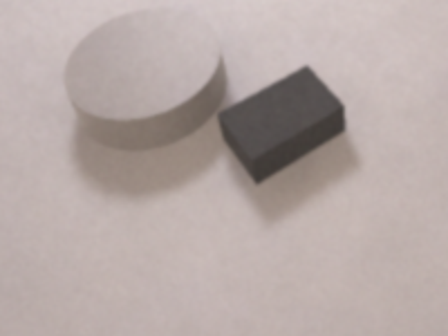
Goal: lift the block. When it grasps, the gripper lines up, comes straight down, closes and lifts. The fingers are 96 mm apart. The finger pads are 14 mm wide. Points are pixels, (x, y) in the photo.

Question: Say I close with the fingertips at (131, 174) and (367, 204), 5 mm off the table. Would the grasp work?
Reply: No
